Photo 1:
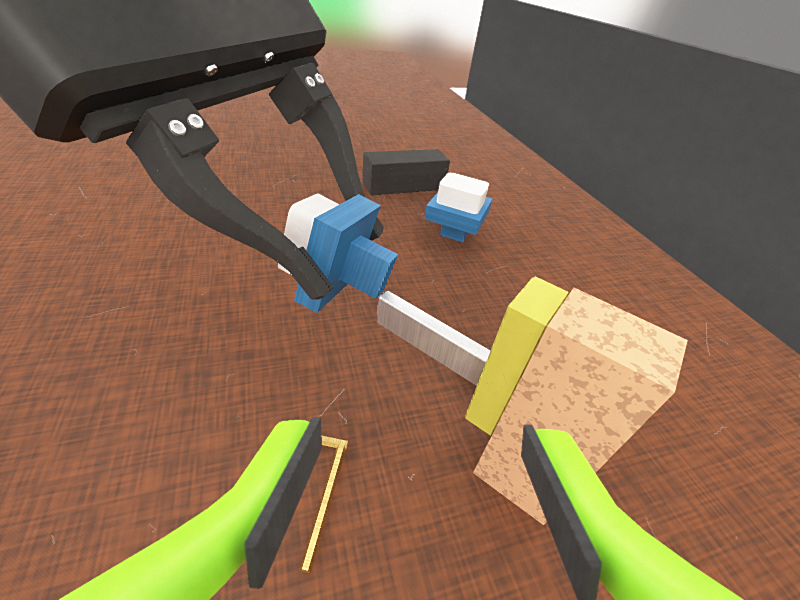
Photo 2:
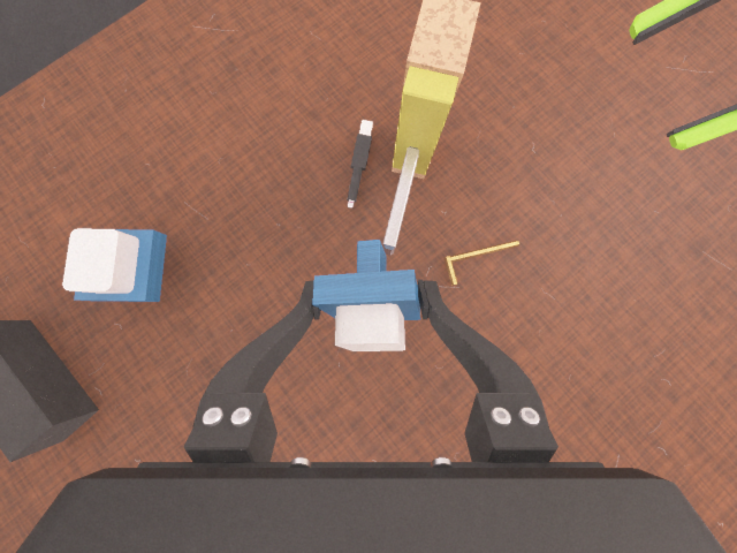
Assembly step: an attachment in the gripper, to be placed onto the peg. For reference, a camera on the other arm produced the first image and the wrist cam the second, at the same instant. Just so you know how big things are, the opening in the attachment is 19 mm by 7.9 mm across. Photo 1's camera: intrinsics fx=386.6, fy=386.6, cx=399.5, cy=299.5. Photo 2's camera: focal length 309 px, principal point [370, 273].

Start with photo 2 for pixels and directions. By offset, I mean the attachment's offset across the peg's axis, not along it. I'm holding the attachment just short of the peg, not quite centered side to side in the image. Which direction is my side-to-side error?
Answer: Leftward.
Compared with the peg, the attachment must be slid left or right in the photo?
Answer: Right
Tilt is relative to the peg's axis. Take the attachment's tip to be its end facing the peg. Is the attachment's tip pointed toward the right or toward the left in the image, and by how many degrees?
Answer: Toward the left, 14°
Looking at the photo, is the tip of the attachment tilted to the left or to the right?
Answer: To the left.
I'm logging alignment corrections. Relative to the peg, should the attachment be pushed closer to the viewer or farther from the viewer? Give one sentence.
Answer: It should be pushed farther from the viewer.
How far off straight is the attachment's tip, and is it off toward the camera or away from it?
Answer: 12°, away from the camera
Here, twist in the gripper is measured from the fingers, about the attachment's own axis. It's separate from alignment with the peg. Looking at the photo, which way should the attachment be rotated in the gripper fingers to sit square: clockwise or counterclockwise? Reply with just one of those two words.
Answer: clockwise
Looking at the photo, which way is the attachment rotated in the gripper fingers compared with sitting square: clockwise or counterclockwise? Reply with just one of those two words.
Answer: counterclockwise
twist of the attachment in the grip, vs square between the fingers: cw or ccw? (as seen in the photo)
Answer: ccw
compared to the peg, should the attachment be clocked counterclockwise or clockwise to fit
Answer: clockwise
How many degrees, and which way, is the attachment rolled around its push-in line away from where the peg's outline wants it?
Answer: 13° counterclockwise.
